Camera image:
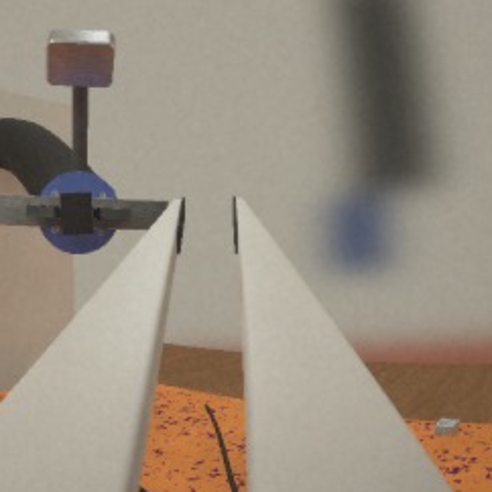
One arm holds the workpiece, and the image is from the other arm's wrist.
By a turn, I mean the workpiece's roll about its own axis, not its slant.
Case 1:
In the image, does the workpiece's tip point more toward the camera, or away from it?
toward
